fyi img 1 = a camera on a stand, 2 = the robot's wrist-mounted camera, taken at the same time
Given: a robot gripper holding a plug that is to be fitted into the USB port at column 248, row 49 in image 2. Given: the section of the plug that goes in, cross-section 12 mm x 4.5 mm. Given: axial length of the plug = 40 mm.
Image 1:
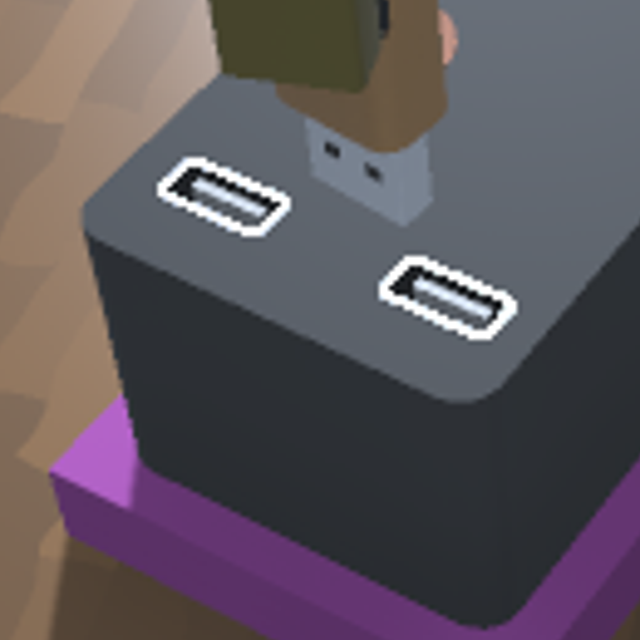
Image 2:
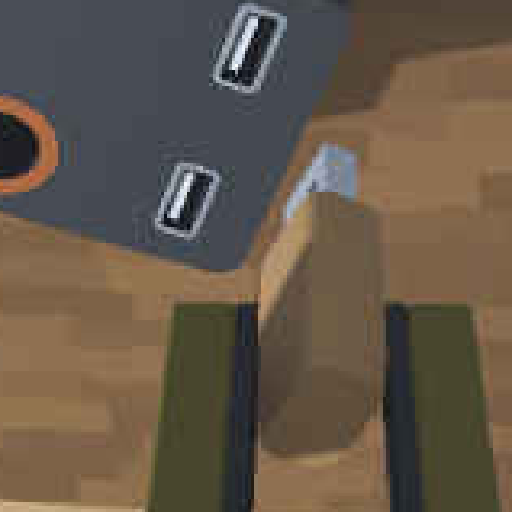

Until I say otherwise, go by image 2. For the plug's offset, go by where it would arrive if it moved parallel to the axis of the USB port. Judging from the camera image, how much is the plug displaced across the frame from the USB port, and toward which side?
10.7 mm toward the right

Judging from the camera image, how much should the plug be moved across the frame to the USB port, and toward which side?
10.7 mm toward the left

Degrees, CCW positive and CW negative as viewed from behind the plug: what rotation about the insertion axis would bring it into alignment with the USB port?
6°

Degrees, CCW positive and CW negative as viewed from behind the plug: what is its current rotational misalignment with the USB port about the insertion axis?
-6°

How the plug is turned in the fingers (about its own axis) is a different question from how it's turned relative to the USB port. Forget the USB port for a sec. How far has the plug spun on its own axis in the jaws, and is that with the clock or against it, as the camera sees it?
26 degrees with the clock

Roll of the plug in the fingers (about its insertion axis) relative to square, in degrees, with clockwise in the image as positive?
26°

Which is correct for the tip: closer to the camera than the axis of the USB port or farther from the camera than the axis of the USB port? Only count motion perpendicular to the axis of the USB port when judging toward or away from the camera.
farther

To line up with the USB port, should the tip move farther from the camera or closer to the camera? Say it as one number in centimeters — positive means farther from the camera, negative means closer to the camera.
-0.27

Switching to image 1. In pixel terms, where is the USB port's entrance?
[447, 297]

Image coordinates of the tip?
[372, 189]

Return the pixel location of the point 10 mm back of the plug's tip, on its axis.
[363, 116]

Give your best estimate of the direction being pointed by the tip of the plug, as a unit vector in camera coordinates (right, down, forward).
[-0.01, 0.63, 0.77]

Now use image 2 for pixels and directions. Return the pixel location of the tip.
[320, 180]

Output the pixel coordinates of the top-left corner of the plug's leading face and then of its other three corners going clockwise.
[325, 141], [356, 153], [315, 218], [284, 206]

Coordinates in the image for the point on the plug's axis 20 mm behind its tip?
[320, 287]

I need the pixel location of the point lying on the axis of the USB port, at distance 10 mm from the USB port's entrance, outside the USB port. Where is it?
[245, 88]

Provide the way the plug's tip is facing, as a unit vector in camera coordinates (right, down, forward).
[0.01, -0.54, 0.84]

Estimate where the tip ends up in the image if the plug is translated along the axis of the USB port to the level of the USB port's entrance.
[321, 69]

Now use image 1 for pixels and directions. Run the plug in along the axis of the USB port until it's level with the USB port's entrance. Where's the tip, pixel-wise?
[394, 364]
